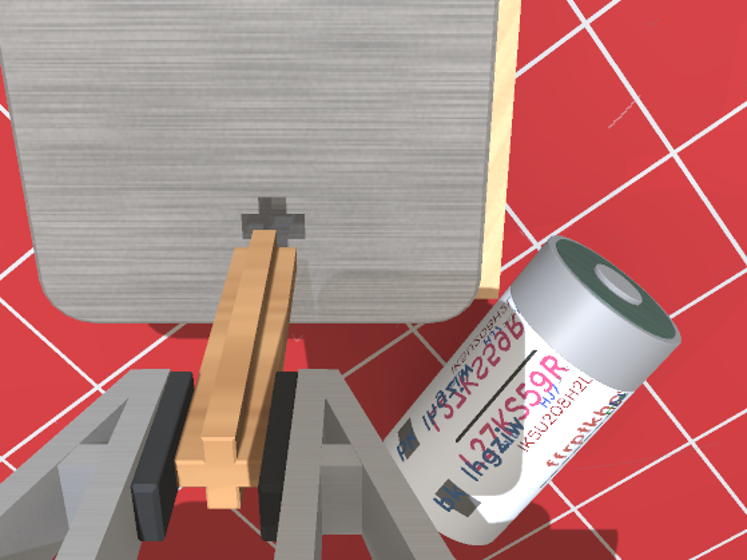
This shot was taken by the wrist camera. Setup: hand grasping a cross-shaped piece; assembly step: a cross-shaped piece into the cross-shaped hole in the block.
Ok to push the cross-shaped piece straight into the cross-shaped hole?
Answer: Yes. It's lined up and straight, so slide it straight in.

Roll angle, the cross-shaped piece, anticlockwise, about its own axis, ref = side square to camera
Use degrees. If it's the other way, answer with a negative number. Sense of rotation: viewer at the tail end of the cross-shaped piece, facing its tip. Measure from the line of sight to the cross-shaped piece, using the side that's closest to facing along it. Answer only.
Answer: +13
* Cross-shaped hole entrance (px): (273, 226)
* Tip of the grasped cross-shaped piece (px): (266, 256)
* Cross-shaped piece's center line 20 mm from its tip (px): (251, 326)
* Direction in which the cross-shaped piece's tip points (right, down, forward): [0.00, -0.44, 0.90]
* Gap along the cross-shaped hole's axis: 0.0108 m
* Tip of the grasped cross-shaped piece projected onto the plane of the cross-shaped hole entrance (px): (273, 226)
